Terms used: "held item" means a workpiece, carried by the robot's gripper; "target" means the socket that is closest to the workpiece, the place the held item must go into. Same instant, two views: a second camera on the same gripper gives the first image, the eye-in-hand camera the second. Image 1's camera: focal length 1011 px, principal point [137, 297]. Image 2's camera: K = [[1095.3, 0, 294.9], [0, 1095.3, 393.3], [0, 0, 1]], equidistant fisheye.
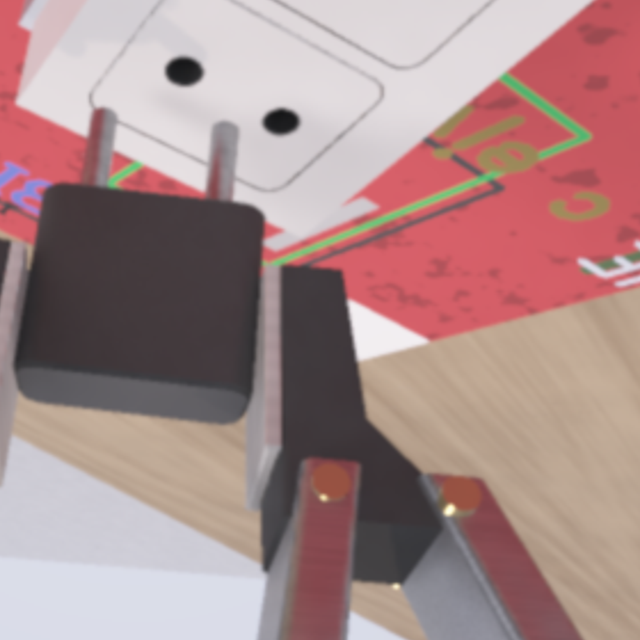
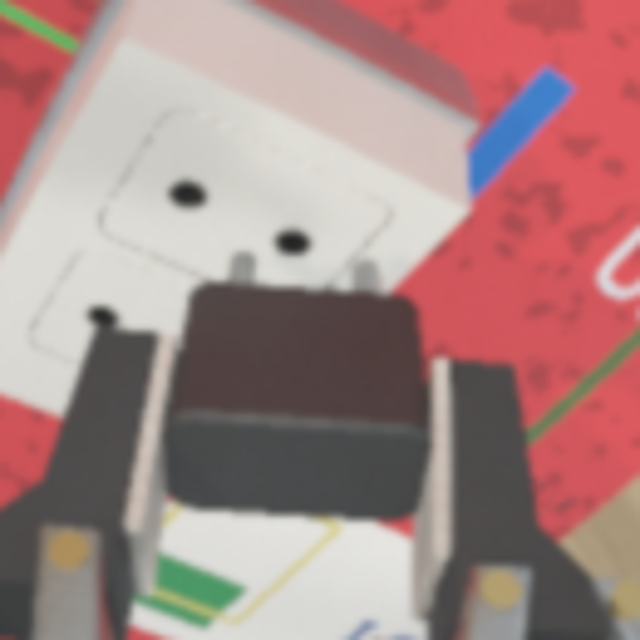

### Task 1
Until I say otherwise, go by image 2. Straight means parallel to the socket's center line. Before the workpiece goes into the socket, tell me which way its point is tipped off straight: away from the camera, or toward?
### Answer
Away

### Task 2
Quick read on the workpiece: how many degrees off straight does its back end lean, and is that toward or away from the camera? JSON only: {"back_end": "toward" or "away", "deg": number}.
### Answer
{"back_end": "toward", "deg": 12}

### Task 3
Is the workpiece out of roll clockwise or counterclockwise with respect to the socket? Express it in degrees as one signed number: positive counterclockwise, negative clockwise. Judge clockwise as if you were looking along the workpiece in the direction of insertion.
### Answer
28

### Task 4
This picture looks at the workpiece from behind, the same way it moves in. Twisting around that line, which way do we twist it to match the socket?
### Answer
Clockwise.

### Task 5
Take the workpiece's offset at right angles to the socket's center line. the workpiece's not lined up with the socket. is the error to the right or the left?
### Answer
to the right

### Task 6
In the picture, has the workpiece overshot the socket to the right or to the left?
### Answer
It has overshot to the right.

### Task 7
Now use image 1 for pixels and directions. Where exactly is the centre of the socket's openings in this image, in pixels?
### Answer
[233, 97]

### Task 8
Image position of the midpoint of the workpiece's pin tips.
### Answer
[165, 119]

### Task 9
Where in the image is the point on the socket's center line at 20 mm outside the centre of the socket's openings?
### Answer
[229, 190]

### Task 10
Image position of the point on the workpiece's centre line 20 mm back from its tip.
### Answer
[151, 233]

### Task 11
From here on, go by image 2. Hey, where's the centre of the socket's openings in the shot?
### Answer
[241, 219]

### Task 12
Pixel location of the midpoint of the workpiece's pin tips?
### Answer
[304, 264]

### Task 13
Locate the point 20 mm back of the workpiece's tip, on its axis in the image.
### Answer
[301, 344]

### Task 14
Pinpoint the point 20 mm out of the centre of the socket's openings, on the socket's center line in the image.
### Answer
[227, 312]

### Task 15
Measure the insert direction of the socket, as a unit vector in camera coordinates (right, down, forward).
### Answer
[0.07, -0.79, 0.61]

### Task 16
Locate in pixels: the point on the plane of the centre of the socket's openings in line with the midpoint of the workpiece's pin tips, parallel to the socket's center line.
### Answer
[307, 230]

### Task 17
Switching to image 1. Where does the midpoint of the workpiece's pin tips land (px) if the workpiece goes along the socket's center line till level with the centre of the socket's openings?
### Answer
[168, 85]

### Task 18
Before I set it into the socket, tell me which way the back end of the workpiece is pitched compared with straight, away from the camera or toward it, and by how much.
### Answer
Away from the camera by 12°

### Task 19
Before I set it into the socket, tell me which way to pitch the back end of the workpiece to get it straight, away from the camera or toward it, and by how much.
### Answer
Toward the camera by 12°
